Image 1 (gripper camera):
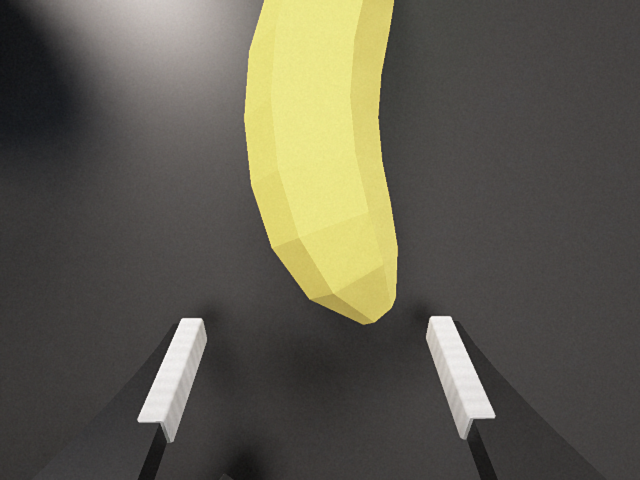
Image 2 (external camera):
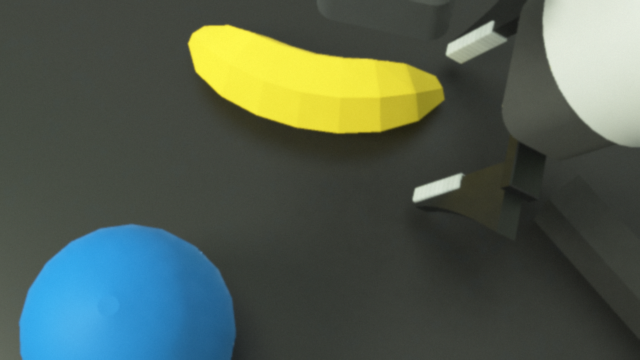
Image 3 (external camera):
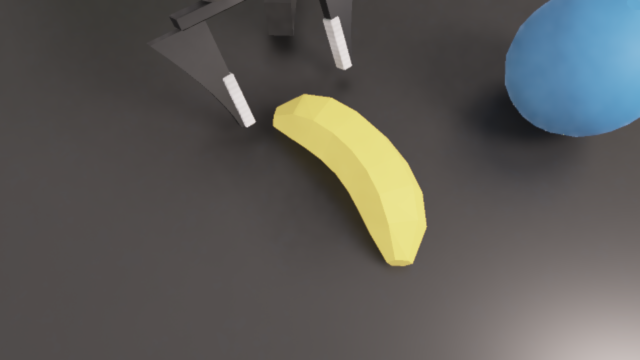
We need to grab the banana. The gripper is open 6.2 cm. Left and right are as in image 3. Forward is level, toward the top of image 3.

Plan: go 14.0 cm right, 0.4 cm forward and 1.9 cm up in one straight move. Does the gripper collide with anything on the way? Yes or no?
Yes
